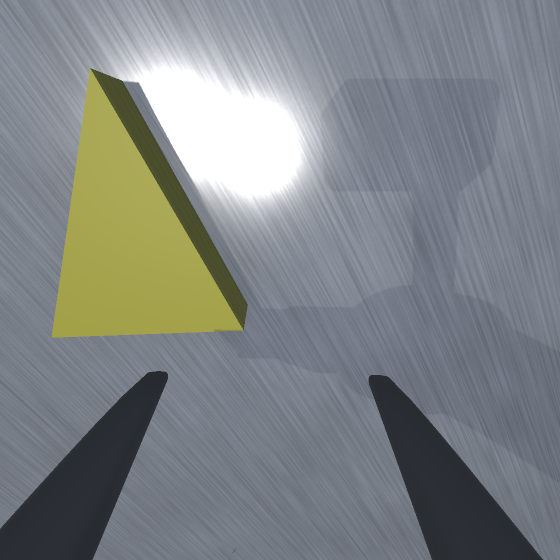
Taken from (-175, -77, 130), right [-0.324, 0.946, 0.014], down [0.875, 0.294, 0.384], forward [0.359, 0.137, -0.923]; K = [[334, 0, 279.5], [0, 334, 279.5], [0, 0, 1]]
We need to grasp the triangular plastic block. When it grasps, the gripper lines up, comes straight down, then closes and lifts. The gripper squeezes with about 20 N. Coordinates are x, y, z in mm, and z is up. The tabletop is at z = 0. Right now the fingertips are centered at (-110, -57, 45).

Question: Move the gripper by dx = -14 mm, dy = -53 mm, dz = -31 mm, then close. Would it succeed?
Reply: Yes

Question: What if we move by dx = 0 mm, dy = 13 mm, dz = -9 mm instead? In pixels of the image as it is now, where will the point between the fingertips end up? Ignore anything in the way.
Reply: (306, 371)

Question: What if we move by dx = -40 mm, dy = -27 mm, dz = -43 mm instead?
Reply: (235, 204)

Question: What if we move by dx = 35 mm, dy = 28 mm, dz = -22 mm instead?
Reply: (306, 423)

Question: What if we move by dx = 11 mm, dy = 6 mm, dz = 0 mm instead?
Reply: (274, 408)

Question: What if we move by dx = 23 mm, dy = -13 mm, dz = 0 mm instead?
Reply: (210, 419)

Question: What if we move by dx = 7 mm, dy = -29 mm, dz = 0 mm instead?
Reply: (173, 373)

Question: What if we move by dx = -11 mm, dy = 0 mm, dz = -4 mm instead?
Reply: (280, 342)
